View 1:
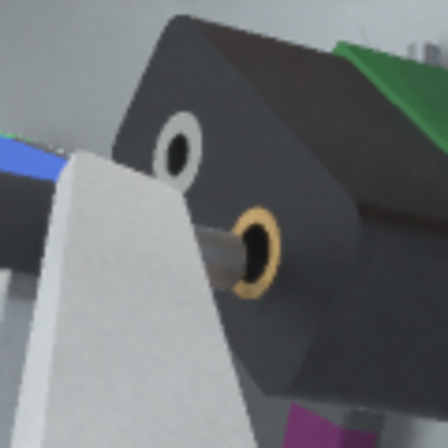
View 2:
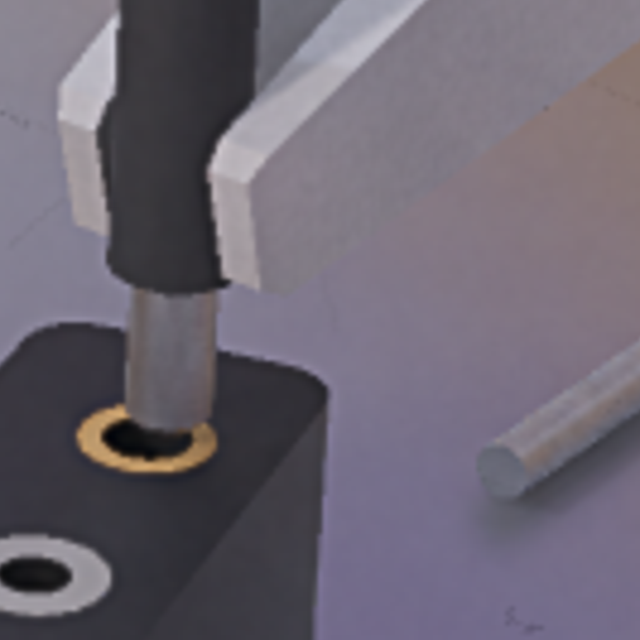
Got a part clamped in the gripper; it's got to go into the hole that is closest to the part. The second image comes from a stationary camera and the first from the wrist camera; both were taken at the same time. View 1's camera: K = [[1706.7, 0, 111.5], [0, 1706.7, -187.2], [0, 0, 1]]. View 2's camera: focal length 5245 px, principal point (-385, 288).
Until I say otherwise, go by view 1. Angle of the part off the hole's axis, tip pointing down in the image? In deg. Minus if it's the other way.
0
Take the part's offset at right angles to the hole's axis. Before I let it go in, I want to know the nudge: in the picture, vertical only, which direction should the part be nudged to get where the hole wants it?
Up
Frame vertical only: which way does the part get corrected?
Toward the top
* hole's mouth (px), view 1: (253, 253)
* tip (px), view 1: (236, 262)
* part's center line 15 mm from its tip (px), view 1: (103, 238)
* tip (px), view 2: (167, 420)
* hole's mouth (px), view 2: (147, 438)
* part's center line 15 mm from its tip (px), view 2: (178, 205)
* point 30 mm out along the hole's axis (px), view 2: (167, 3)
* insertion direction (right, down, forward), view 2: [0.01, 0.89, 0.46]
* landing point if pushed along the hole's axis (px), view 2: (166, 441)
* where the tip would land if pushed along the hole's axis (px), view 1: (249, 265)
